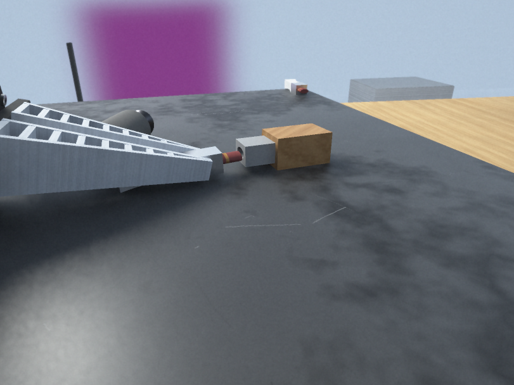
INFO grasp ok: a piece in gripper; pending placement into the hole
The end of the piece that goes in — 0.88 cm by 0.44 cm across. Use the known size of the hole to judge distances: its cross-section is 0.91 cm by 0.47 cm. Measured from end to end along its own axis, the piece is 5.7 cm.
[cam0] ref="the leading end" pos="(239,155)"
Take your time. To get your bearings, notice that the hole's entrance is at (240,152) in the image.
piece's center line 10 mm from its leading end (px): (219,159)
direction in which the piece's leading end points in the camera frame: [0.96, -0.19, 0.22]
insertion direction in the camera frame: [0.96, -0.15, 0.23]
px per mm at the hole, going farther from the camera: 0.6
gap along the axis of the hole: 2 mm
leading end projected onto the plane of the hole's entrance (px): (243,155)
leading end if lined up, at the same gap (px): (236,153)
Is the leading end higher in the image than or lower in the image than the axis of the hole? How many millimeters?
1 mm lower
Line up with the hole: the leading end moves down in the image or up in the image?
up
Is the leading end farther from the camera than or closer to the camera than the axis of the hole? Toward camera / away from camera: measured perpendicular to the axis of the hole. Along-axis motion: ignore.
closer
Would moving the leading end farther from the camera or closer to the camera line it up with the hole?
farther
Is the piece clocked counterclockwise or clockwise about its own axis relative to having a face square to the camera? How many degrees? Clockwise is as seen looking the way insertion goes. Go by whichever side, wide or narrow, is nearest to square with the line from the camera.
20° clockwise
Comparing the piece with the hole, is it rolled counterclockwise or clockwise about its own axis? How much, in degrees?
0°
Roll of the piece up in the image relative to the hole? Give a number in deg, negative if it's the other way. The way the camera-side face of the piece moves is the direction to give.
0
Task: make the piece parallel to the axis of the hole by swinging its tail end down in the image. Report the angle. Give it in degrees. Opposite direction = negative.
-3
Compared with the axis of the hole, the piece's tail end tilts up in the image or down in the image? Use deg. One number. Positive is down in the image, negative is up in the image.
+3
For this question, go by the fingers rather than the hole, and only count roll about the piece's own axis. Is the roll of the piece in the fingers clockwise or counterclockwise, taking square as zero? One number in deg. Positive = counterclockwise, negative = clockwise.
0
